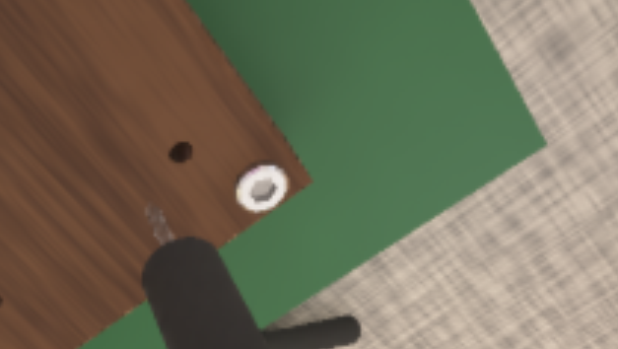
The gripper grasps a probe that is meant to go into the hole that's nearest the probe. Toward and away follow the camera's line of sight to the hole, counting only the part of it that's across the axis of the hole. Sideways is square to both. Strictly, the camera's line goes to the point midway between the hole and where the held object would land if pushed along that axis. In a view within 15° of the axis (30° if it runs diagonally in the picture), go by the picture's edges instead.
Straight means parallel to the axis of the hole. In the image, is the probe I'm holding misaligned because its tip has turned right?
No
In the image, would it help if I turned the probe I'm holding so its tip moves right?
Yes
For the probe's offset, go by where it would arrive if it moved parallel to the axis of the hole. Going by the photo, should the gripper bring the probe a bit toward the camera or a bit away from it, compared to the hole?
A bit toward the camera, 3.5 mm.
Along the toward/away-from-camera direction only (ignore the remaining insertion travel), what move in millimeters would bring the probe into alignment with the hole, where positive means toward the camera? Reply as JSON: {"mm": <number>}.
{"mm": 3.5}
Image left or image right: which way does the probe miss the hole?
Image left
